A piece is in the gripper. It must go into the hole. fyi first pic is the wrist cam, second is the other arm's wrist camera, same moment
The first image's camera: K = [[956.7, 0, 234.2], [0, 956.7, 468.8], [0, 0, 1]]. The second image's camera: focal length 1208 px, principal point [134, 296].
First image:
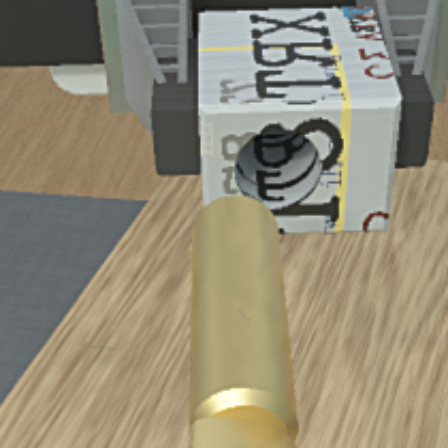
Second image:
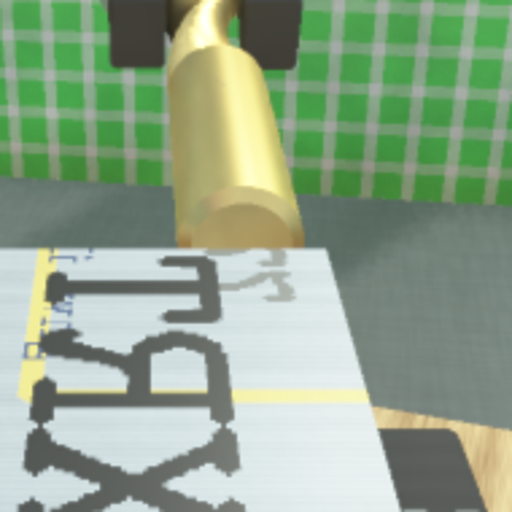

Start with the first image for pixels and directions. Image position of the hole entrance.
[278, 170]
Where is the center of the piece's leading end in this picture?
[235, 230]
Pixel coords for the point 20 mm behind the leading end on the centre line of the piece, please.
[238, 313]
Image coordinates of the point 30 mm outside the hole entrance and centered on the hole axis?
[290, 280]
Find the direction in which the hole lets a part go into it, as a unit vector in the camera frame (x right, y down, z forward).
[-0.02, -0.71, 0.70]
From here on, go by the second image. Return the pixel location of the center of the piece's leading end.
[241, 249]
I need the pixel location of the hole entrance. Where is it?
[173, 352]
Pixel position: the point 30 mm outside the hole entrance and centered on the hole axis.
[165, 197]
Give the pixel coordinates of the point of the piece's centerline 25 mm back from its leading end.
[225, 145]
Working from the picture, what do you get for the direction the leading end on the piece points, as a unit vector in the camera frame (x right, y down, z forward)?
[0.00, 0.51, -0.86]
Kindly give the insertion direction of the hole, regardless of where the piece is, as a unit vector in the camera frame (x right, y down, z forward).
[0.00, 0.51, -0.86]
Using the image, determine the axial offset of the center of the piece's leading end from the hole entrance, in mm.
17.6
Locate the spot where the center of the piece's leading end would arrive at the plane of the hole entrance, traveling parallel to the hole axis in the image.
[257, 348]
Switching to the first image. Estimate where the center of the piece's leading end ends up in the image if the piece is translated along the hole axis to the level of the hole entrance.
[232, 169]
